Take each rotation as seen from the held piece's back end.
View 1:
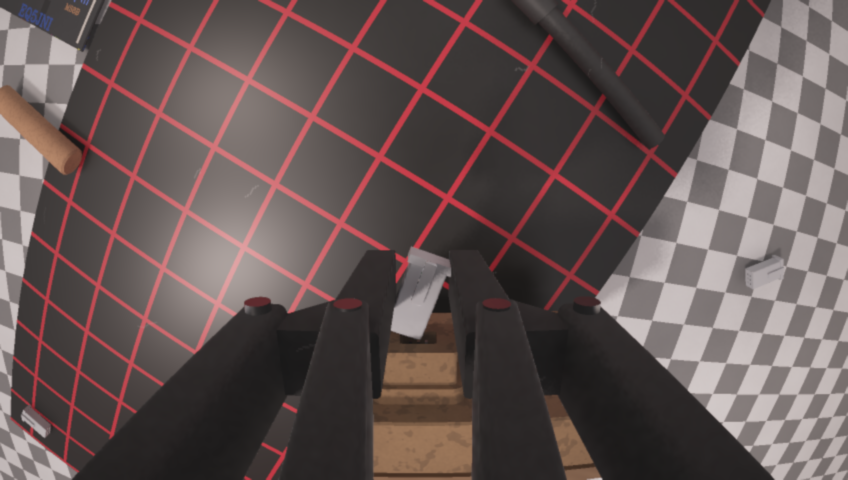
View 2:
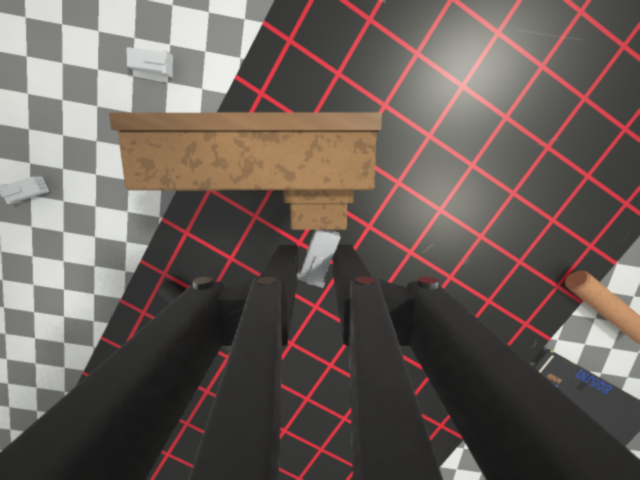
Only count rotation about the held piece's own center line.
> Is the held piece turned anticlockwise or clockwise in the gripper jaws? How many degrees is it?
0°
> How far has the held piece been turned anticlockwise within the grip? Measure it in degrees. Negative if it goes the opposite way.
0
